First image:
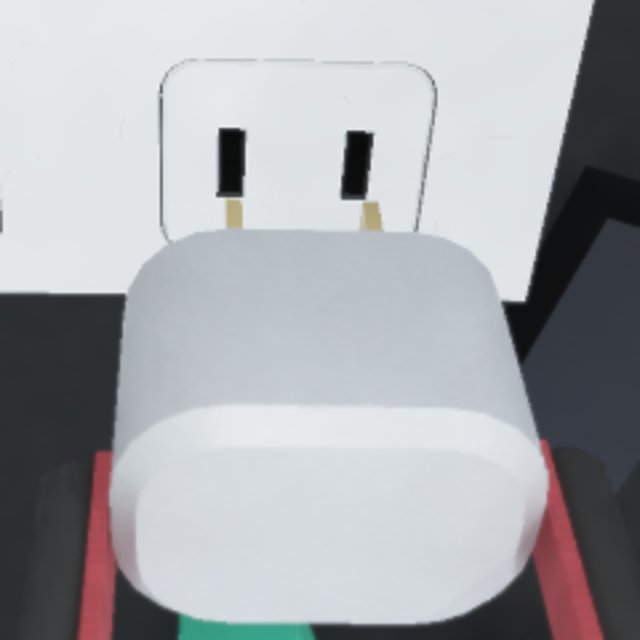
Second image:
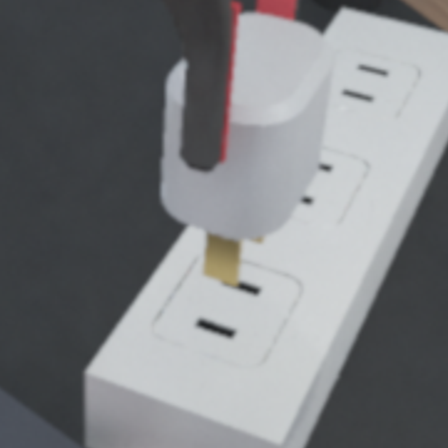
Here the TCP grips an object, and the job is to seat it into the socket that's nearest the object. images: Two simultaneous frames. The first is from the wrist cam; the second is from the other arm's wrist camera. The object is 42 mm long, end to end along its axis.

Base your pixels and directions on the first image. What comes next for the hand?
It's lined up and straight, so push it straight in.
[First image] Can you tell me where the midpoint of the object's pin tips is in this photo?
(299, 226)
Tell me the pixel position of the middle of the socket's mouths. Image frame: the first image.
(294, 164)
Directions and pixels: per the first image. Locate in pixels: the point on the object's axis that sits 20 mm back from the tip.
(311, 356)
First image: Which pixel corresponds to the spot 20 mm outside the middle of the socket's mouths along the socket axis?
(304, 277)
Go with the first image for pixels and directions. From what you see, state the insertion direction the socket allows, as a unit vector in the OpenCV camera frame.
[-0.01, -0.71, 0.70]
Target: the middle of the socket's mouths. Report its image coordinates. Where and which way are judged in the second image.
(228, 306)
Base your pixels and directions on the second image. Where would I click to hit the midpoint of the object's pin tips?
(234, 258)
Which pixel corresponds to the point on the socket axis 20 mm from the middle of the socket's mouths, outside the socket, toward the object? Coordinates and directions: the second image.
(237, 222)
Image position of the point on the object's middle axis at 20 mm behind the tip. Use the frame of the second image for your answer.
(243, 168)
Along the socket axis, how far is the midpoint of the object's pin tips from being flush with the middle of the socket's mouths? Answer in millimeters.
12 mm
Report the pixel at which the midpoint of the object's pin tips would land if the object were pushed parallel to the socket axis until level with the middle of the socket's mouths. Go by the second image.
(229, 306)
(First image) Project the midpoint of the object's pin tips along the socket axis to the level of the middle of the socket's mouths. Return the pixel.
(293, 164)
